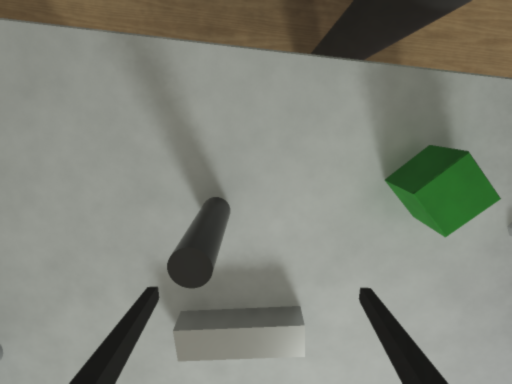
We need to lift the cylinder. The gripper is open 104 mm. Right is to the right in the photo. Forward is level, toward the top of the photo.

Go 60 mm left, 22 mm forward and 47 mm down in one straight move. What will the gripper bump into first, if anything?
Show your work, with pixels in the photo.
Path of the gripper's tip: [258, 292] to [169, 218]
Height above the table: 151 mm to 104 mm
Nothing is in the way.
Answer: Nothing
